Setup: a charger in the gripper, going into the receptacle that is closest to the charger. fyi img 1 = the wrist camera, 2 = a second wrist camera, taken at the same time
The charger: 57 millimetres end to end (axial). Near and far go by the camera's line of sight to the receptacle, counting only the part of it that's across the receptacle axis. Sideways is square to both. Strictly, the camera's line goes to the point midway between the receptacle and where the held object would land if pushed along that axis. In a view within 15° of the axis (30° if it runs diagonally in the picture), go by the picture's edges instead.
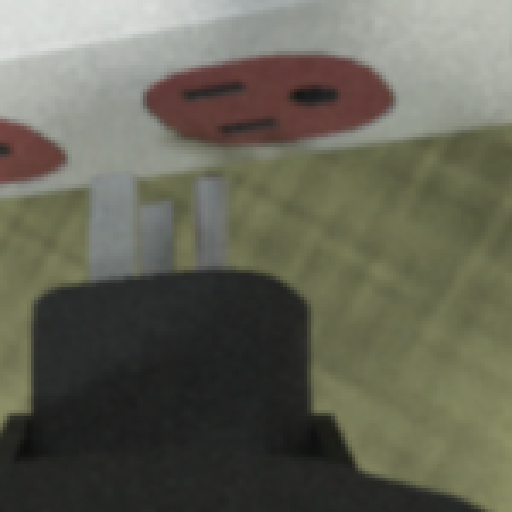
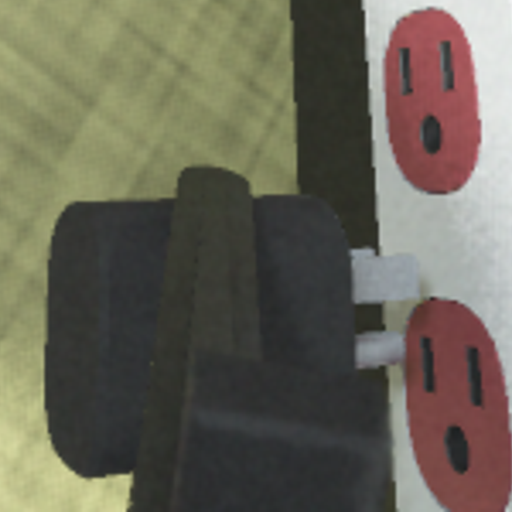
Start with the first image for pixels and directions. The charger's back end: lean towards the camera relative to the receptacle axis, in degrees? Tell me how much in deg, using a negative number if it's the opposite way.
0
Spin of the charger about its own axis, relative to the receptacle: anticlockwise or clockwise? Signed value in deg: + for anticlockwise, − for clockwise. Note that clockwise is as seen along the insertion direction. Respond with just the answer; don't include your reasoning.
-1
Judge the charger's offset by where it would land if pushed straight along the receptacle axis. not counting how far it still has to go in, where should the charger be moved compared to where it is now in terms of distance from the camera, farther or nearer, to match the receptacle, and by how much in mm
nearer, 7.1 mm
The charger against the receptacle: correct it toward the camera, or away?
toward the camera
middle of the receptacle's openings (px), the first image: (269,103)
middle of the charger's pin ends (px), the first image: (170,185)
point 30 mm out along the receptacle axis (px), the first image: (272,332)
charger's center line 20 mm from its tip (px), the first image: (170,333)
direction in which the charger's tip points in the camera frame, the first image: [0.00, -0.98, 0.19]
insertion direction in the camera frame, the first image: [0.00, -0.98, 0.19]
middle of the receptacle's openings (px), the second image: (453,406)
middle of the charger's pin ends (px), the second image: (397,306)
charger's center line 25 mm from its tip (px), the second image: (263,317)
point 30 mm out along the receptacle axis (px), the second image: (291,426)
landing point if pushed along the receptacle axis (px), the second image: (438,303)
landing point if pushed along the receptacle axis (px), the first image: (170,125)
